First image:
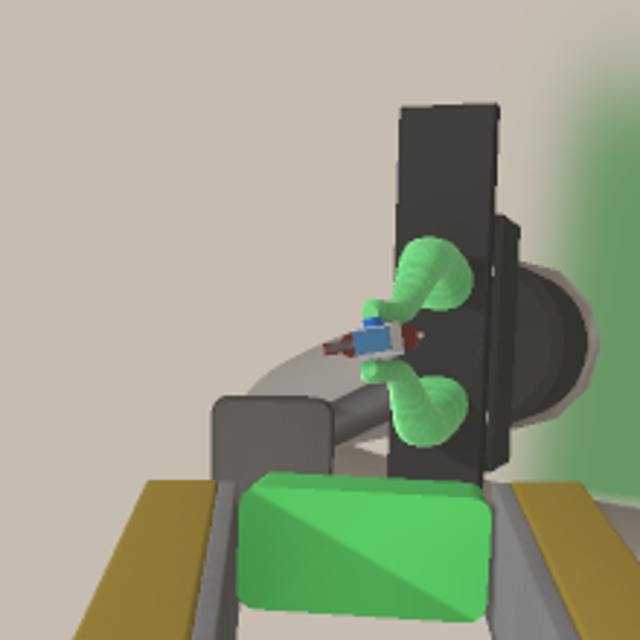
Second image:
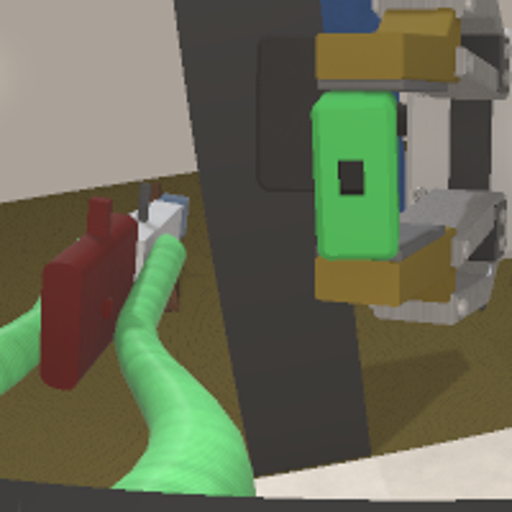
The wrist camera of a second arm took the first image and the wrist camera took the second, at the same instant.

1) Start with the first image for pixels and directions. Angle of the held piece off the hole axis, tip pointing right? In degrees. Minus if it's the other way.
0.0
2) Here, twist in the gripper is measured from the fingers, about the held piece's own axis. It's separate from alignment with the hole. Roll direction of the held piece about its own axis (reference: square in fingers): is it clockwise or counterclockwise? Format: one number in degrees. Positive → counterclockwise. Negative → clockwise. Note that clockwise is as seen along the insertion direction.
-10.2
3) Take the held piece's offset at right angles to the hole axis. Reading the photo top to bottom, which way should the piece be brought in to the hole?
Toward the bottom
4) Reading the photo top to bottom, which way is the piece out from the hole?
Toward the top
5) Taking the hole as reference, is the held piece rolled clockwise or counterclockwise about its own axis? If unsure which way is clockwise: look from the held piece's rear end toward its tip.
Clockwise
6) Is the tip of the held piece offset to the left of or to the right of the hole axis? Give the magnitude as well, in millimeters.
0 mm
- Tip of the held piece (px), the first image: (371, 340)
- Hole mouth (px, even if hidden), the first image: (361, 527)
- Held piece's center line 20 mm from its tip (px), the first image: (377, 341)
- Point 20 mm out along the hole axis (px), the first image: (369, 505)
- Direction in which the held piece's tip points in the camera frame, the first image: [-0.10, 0.10, -0.99]
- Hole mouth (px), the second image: (351, 177)
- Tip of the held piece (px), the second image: (175, 213)
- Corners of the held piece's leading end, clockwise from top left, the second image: (165, 192), (189, 196), (186, 233), (161, 228)
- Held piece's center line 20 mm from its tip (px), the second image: (138, 249)
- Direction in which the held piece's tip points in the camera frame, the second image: [0.03, -0.24, 0.97]
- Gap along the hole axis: 30 mm
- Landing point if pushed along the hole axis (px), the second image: (216, 173)
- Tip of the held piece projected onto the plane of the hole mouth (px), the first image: (360, 340)
